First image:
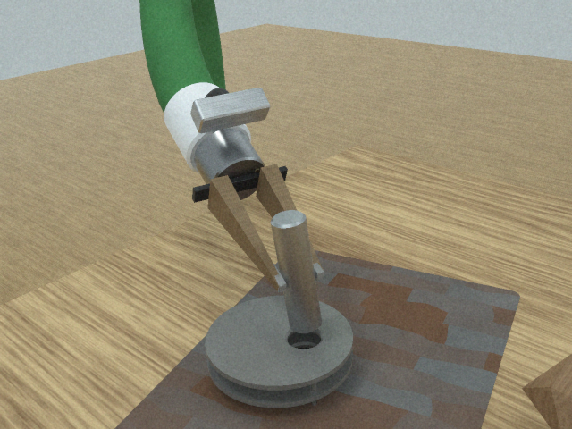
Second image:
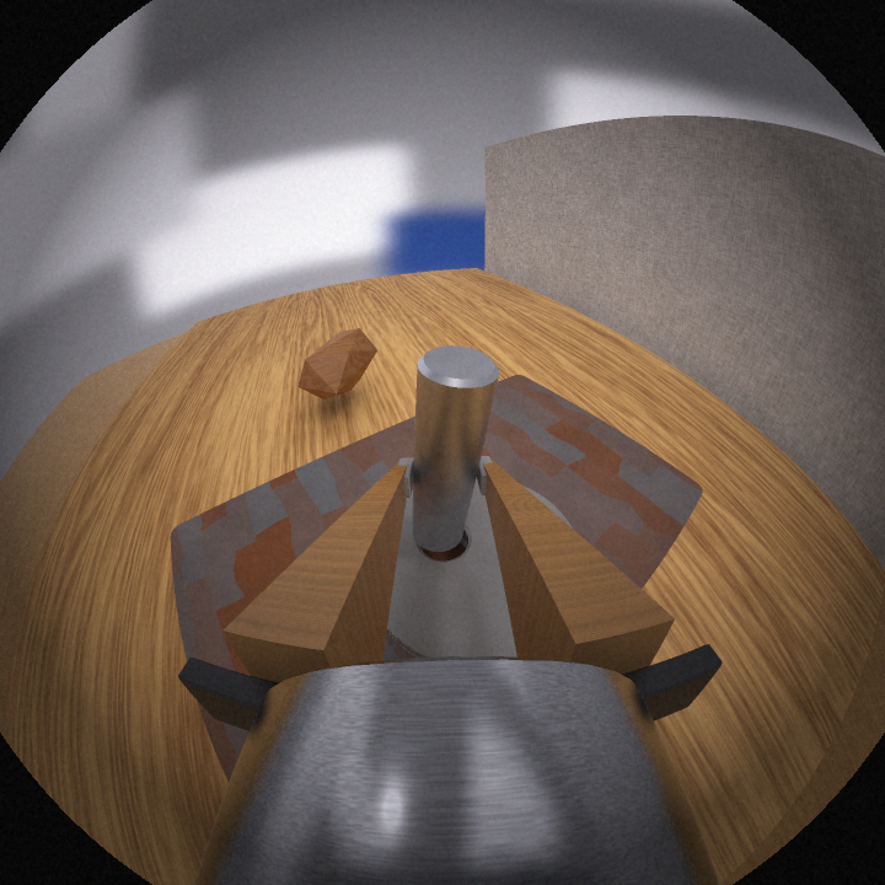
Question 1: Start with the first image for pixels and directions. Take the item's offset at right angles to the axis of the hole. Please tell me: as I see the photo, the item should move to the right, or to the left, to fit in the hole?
To the left
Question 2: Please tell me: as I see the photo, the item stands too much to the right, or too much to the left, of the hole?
Too much to the right
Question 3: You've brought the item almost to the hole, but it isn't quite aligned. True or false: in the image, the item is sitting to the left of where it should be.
False
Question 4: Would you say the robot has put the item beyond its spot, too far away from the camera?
Yes
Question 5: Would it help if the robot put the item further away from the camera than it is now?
No
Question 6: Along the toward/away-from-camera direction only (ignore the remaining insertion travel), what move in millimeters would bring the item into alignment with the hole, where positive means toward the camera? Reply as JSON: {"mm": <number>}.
{"mm": 3.7}
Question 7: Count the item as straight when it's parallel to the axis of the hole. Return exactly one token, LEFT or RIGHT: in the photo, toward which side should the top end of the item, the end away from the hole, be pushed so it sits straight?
RIGHT
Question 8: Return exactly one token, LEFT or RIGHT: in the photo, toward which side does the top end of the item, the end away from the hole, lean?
LEFT
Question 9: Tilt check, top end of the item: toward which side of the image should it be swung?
Right
